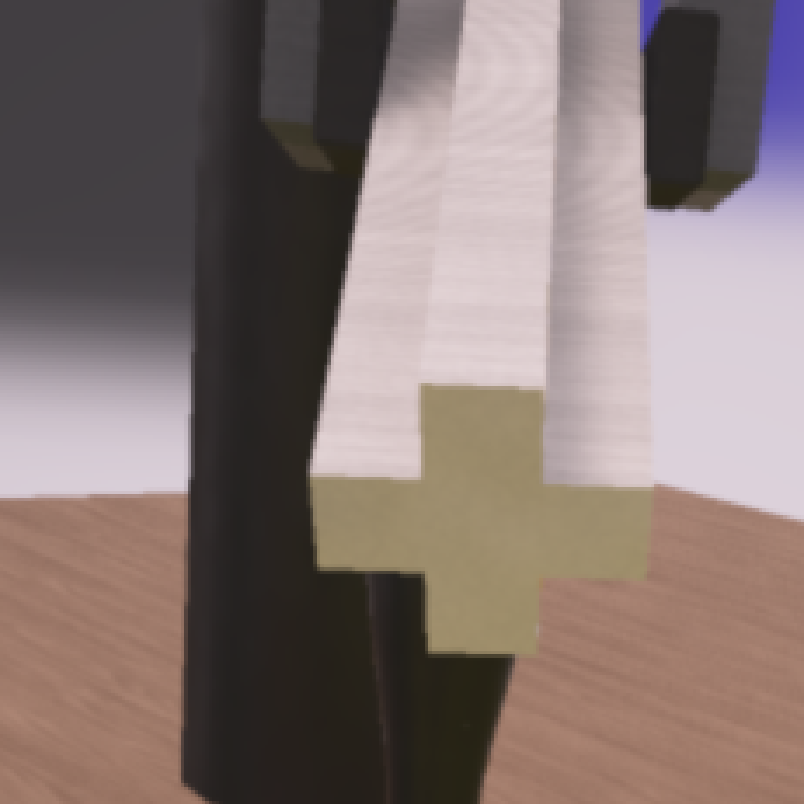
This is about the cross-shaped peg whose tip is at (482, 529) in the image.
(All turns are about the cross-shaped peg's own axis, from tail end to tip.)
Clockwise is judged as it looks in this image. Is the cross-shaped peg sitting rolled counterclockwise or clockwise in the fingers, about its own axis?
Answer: Counterclockwise
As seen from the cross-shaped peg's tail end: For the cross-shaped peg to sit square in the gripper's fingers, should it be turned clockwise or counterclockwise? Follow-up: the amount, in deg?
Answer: 4 degrees counterclockwise
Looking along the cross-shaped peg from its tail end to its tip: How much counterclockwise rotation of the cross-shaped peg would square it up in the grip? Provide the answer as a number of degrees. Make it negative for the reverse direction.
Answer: 4
